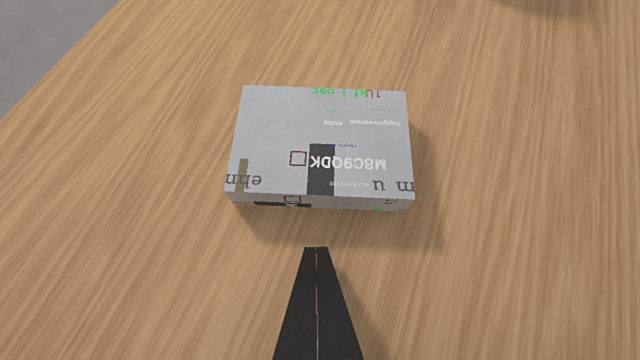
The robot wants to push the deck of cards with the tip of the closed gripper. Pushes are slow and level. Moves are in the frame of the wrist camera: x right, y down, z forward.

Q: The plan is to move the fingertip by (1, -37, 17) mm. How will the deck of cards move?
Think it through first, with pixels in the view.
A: The push goes from (316, 254) to (318, 174).
In the view, it goes mostly up.
The center of mass is at (321, 146).
The push's line passes through the center of mass.
Pushing up, through the center of mass, slides it with almost no turn.
Answer: It slides along with almost no turn.

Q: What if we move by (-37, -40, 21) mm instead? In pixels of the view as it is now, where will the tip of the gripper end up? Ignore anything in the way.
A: (244, 168)

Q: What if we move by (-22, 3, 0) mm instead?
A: (267, 261)
